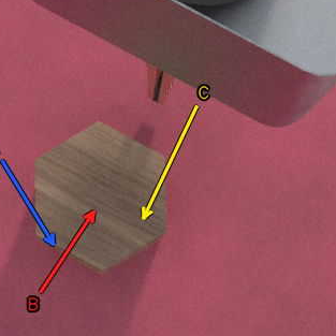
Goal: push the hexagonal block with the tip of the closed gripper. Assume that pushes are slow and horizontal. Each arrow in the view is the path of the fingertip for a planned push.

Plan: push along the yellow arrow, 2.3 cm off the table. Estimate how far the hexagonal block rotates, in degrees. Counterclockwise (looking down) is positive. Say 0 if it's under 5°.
-29
